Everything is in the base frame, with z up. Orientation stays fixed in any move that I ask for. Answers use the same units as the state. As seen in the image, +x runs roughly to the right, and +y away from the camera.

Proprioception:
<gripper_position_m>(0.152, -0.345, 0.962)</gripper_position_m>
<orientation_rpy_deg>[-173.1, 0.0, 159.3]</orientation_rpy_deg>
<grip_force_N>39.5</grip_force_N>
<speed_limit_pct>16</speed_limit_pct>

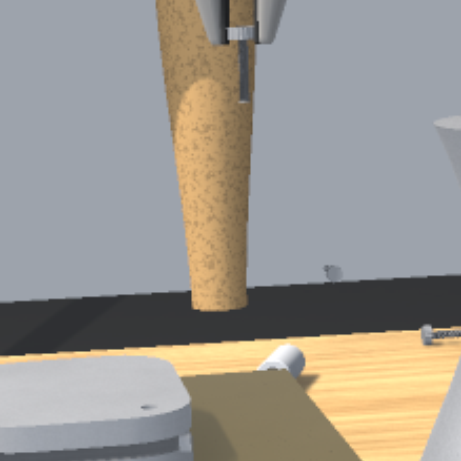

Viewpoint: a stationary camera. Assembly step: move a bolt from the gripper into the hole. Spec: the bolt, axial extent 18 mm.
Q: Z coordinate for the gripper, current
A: 0.962 m
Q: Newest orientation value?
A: [-173.1, 0.0, 159.3]
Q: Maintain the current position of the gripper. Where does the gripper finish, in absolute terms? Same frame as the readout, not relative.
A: (0.152, -0.345, 0.962)
